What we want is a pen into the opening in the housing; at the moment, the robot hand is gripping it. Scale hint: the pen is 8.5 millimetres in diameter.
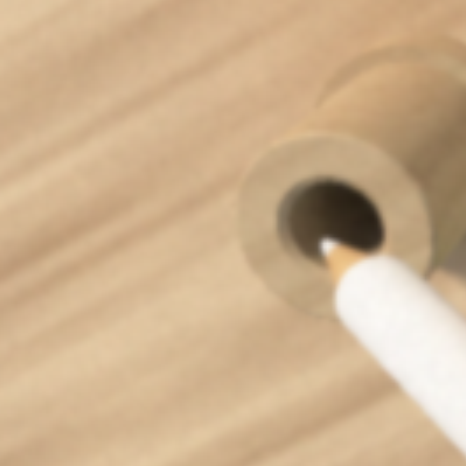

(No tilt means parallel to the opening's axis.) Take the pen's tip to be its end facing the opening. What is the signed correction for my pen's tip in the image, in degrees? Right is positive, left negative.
35°

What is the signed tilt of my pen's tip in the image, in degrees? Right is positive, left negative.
-35°

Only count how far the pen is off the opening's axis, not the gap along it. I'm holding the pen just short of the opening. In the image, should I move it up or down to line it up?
up

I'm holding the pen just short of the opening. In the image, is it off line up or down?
down
